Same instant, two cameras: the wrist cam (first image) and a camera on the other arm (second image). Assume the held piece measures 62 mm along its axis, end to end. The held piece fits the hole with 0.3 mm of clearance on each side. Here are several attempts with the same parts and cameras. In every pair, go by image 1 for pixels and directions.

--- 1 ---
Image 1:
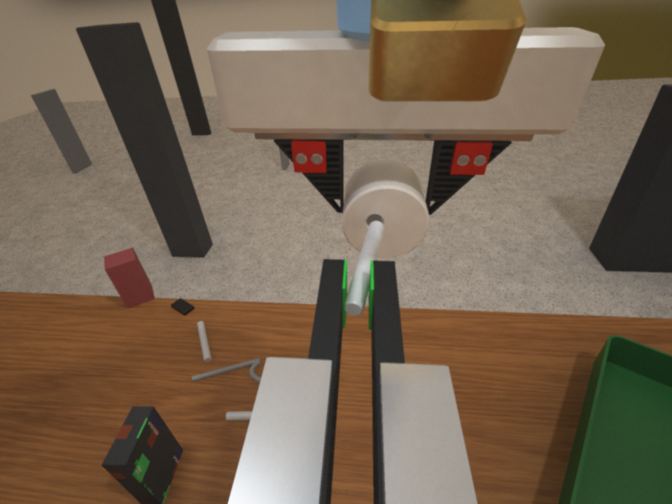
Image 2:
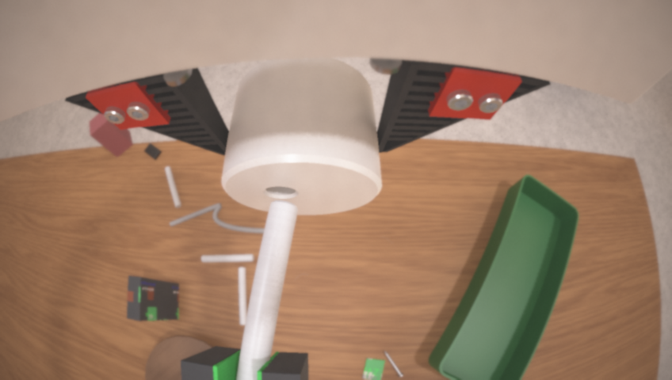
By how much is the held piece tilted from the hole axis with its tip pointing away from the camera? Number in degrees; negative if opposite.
+2
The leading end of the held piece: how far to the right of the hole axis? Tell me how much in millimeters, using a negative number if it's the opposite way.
+1
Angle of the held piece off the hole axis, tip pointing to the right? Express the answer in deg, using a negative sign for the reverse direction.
+10

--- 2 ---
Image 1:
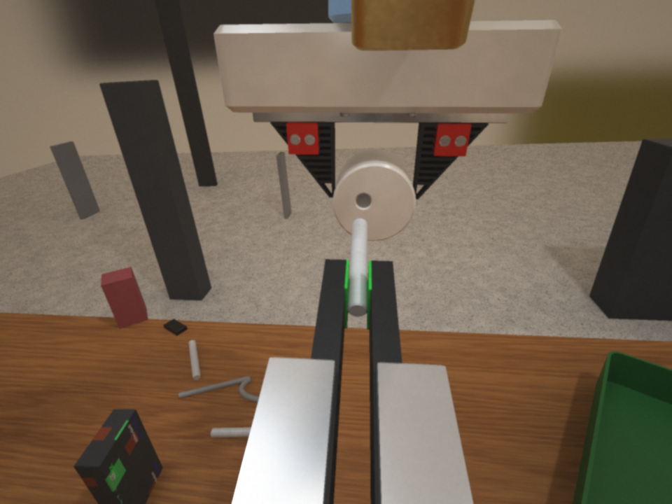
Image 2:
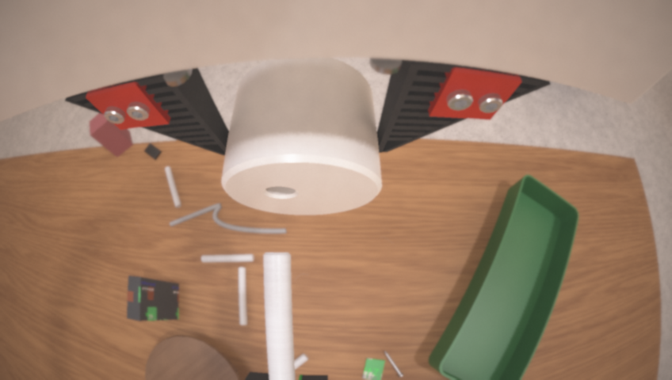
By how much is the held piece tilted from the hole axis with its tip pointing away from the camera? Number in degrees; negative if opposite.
-9
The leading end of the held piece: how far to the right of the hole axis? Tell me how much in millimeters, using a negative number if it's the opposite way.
-2
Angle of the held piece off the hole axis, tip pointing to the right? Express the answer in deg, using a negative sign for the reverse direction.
0

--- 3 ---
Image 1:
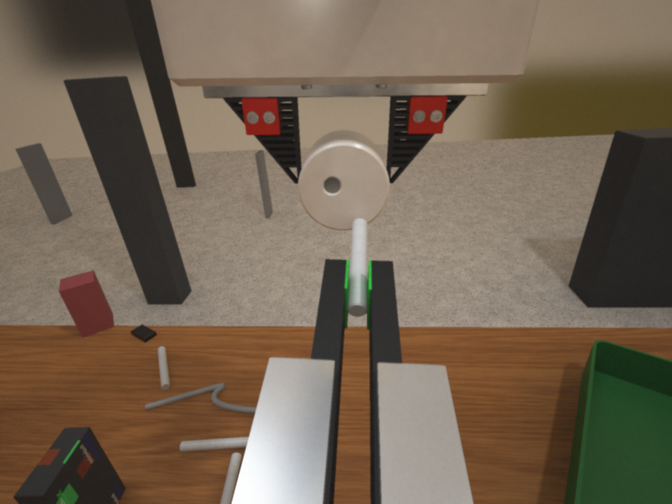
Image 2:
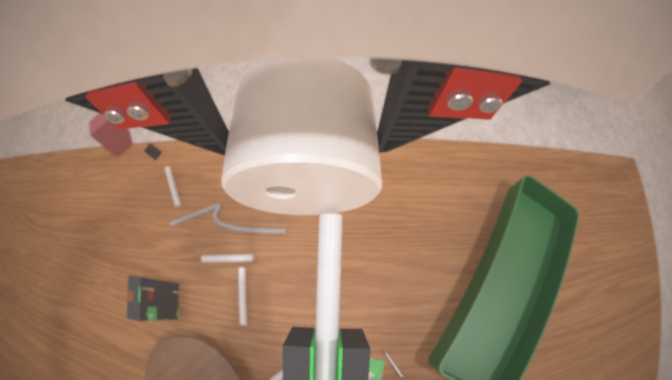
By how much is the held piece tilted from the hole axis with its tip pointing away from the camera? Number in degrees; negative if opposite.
-8
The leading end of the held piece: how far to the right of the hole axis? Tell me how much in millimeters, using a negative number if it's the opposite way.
+14
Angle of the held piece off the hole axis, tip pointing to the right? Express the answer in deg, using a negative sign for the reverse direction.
+3

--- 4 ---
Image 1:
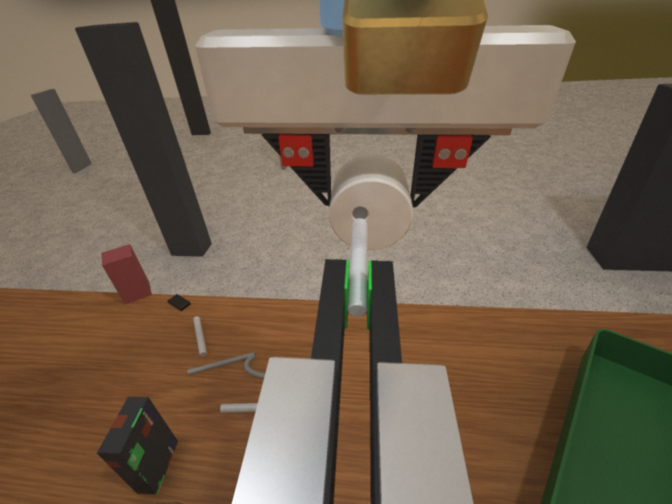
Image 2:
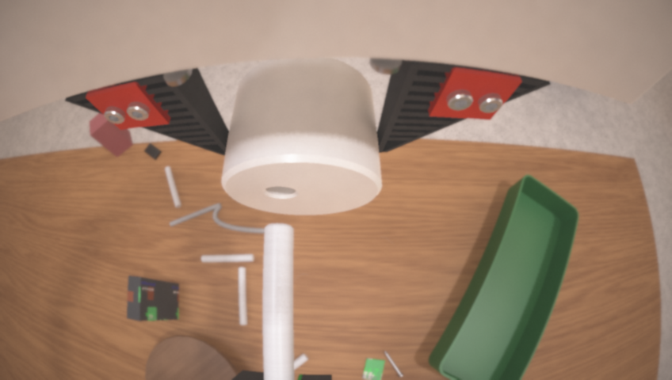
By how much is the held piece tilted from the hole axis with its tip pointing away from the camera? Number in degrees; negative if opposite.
0
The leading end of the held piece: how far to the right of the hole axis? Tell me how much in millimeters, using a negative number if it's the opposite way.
0
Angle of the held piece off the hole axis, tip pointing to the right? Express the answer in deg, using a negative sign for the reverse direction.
0

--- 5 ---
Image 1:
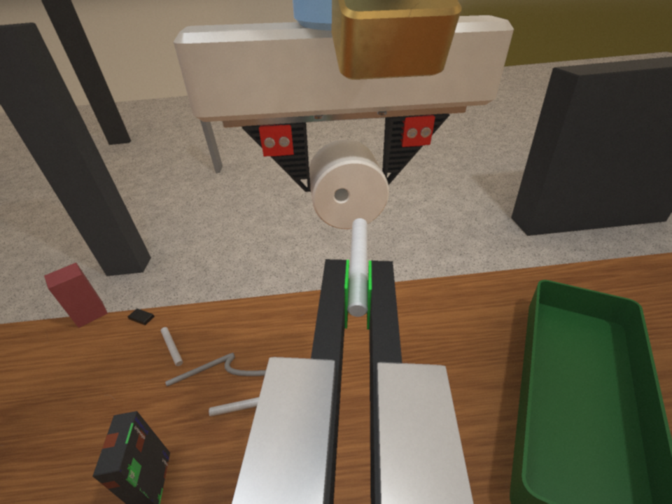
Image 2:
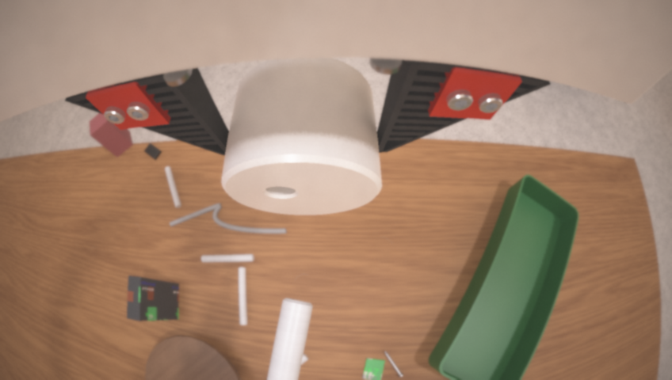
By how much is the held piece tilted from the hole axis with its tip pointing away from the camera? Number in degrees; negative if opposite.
+4
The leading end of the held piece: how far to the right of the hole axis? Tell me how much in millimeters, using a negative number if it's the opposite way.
+5
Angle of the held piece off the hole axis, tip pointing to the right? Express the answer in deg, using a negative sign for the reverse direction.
+11
